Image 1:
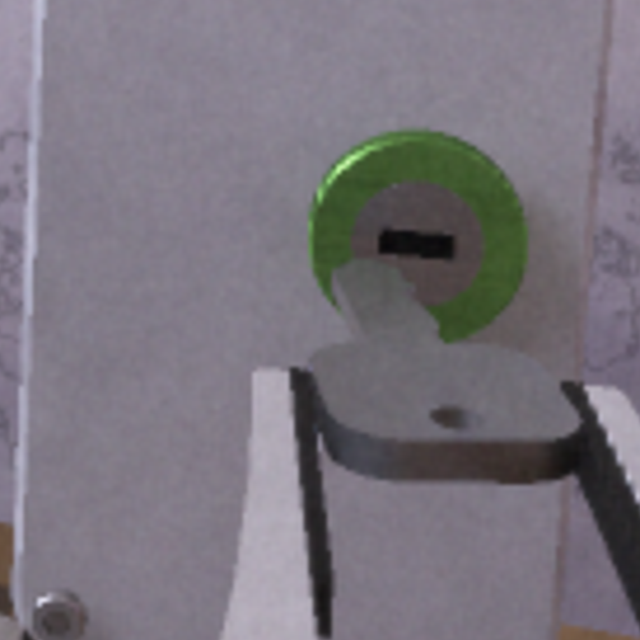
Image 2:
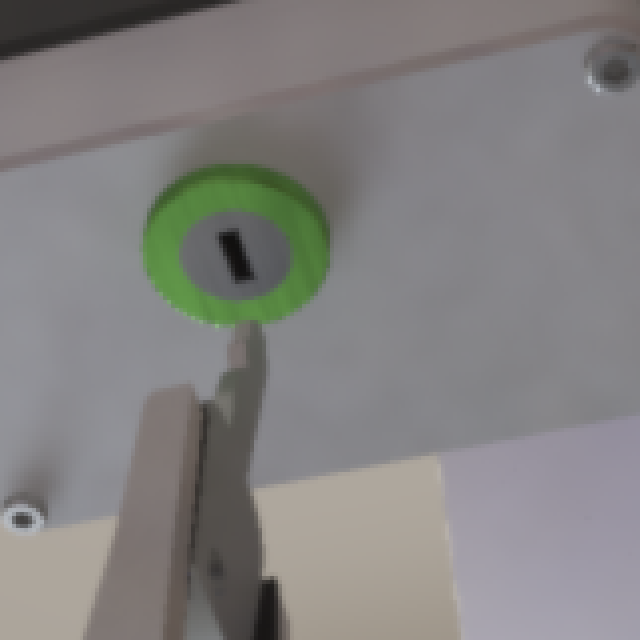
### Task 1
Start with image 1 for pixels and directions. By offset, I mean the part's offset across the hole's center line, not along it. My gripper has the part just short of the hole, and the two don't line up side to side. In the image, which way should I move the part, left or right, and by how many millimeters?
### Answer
Right, 5 mm
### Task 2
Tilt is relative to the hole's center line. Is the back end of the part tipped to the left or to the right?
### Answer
right
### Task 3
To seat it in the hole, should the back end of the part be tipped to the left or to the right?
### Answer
left
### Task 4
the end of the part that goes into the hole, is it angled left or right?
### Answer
left
